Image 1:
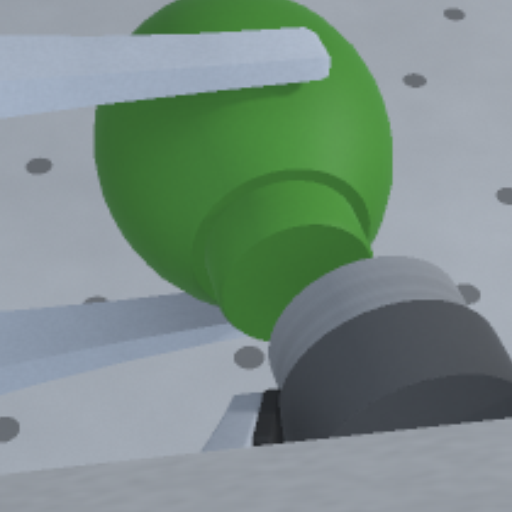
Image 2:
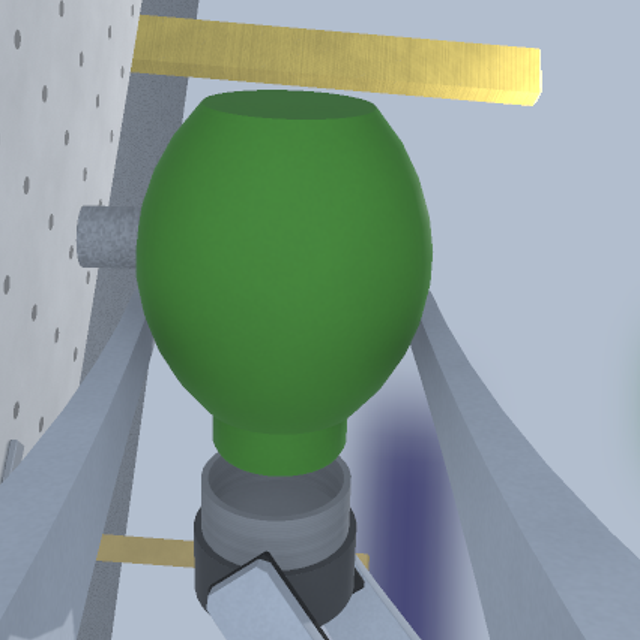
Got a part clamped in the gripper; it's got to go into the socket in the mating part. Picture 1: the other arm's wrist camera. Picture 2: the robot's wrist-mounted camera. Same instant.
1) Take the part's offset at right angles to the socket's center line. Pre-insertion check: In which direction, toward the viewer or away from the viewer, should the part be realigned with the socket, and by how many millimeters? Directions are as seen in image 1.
Away from the viewer, 2.8 mm
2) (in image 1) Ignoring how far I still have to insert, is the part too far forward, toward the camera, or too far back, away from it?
It's too far forward.
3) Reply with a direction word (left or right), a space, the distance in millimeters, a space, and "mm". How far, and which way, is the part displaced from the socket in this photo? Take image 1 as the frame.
left 6.1 mm
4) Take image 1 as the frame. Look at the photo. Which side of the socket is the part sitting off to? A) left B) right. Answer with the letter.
A
